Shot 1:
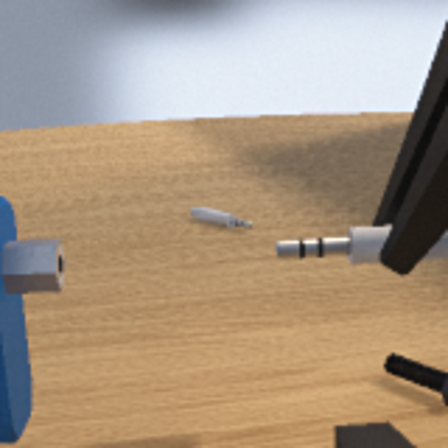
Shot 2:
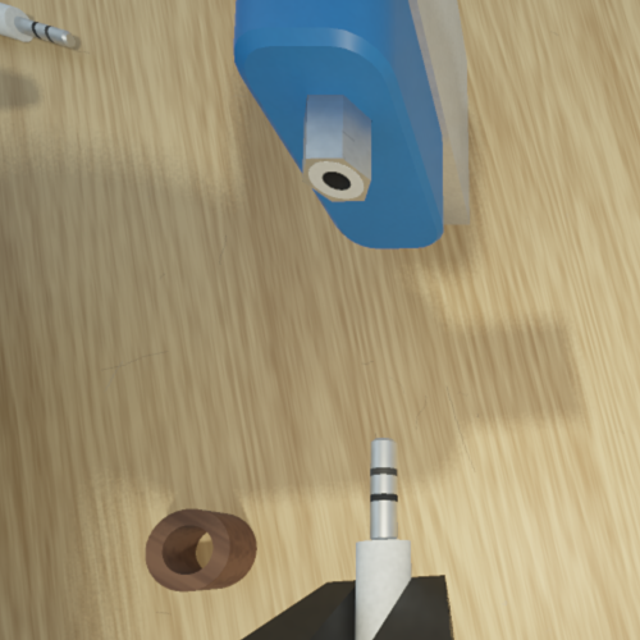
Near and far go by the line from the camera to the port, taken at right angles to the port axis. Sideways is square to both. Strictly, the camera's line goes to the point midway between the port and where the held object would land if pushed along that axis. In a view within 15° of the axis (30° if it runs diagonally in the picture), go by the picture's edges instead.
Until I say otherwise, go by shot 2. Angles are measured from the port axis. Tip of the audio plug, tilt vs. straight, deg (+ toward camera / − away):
-2°
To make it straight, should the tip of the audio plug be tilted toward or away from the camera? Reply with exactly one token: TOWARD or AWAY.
TOWARD
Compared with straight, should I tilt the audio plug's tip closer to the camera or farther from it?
Closer to the camera.
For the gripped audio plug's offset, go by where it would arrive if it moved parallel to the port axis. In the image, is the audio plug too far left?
No
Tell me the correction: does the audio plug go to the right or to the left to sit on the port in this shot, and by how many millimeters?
To the left, 6.7 millimeters
